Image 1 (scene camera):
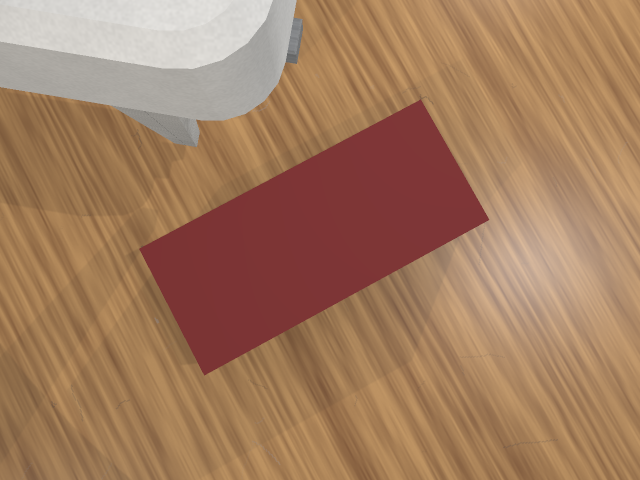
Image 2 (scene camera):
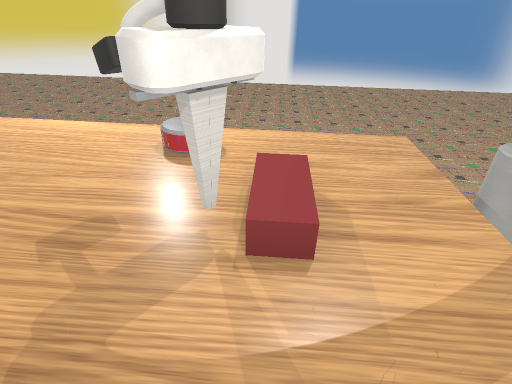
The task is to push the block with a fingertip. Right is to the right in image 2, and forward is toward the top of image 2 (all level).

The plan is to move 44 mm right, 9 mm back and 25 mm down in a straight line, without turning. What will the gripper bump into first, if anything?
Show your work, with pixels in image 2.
Path of the gripper's tip: [209, 207] to [254, 234]
Height above the table: 23 mm to -3 mm
After 35 mm, a finger hits the block at [250, 195].
Answer: The block
